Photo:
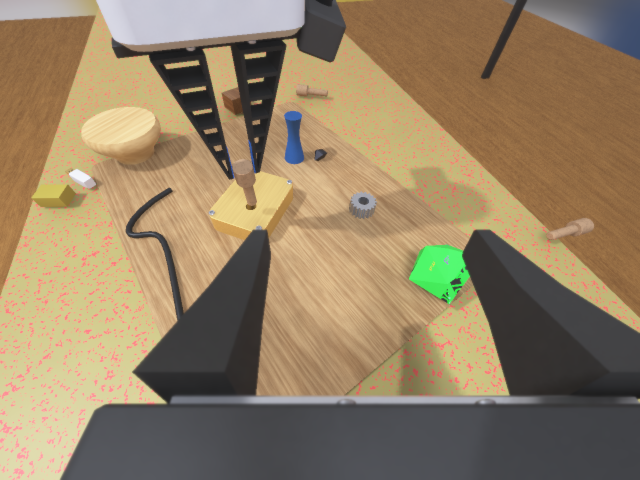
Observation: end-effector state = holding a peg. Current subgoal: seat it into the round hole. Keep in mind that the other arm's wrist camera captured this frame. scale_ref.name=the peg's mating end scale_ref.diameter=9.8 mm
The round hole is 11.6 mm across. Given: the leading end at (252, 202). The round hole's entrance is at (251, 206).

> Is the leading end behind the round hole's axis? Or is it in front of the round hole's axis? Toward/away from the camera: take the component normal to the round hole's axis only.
in front
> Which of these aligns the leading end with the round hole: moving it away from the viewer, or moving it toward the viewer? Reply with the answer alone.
away
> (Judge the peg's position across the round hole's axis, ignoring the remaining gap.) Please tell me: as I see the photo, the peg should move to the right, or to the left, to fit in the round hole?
To the left
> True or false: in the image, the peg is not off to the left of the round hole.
True
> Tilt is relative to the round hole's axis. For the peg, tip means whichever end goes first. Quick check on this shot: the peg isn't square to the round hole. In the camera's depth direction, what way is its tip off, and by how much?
Away from the camera, 10°
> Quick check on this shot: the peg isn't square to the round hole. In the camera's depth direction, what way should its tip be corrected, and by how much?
Toward the camera, 10°
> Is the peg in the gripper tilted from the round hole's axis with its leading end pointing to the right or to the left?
right
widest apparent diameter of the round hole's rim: 11 px
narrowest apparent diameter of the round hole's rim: 8 px
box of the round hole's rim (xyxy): [245, 202, 256, 210]
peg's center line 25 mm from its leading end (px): (248, 187)
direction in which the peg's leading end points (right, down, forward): [-0.04, 0.44, 0.90]
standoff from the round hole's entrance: 15.5 mm
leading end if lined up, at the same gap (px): (248, 195)
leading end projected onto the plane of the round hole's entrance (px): (254, 212)
